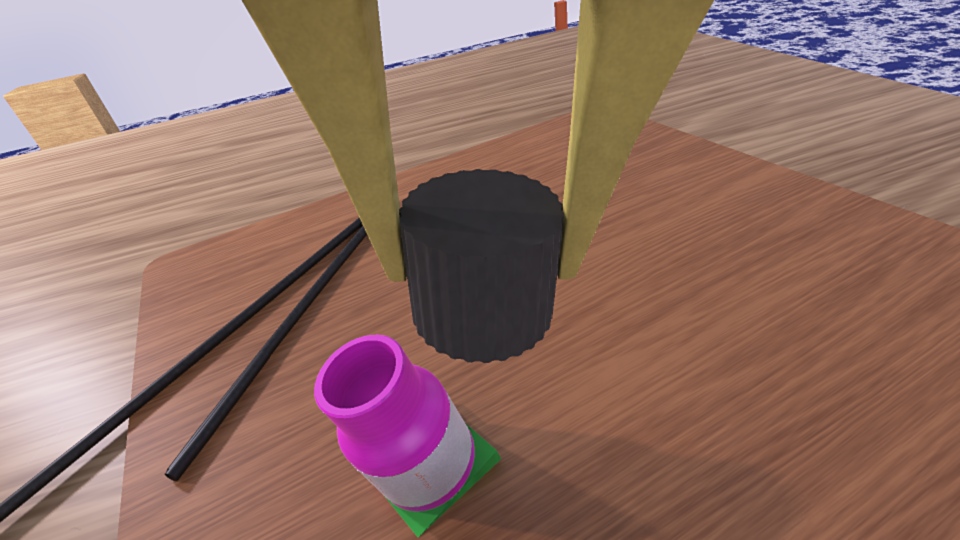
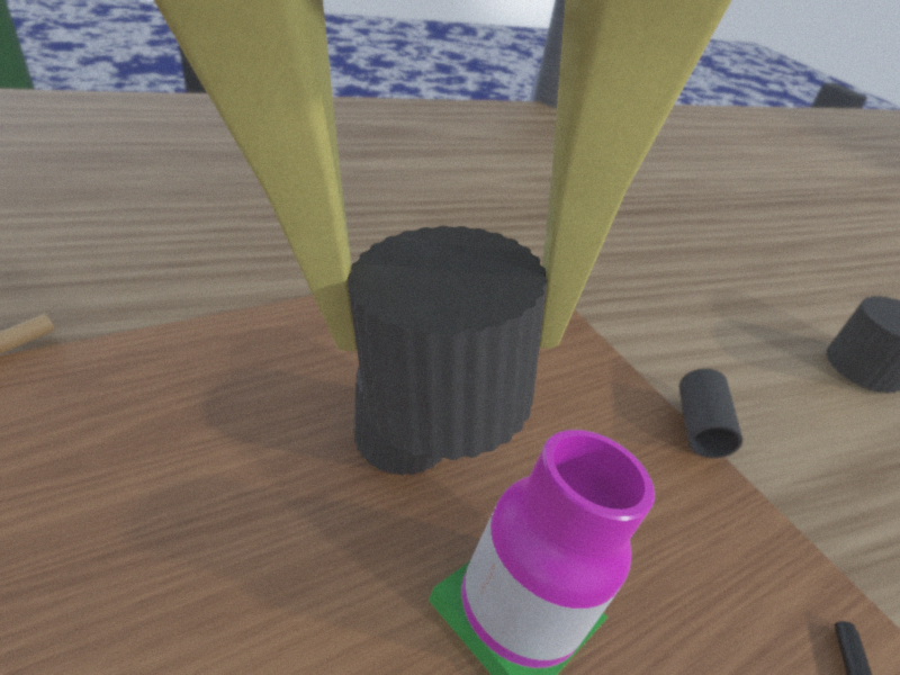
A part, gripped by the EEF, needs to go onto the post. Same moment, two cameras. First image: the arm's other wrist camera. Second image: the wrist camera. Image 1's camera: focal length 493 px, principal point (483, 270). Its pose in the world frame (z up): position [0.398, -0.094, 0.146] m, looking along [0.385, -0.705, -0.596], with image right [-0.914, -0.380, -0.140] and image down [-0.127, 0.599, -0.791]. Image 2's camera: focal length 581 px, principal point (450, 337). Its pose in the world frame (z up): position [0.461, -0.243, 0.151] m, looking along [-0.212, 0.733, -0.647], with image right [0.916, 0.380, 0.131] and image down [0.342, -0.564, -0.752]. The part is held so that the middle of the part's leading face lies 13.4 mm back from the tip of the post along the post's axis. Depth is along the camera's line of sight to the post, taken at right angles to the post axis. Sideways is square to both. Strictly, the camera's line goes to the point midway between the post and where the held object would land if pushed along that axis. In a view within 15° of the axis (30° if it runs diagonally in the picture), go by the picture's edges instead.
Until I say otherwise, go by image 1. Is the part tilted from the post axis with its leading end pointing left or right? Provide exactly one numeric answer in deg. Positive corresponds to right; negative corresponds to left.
-16

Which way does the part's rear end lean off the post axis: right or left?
Right

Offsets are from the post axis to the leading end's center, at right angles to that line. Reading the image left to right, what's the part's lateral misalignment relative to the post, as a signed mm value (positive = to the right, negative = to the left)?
+33 mm

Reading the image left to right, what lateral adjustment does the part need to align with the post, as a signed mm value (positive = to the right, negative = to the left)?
-33 mm
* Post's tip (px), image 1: (358, 372)
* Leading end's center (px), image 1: (482, 309)
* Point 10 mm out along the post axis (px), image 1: (340, 350)
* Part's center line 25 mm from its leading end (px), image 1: (481, 217)
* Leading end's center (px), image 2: (448, 393)
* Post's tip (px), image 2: (599, 470)
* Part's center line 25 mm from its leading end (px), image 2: (447, 284)
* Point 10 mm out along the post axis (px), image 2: (618, 436)
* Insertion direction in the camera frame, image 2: [-0.26, 0.80, 0.54]
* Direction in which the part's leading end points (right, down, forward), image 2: [0.00, 0.78, 0.63]
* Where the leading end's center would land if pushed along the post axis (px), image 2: (431, 443)
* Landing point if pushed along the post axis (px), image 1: (496, 343)
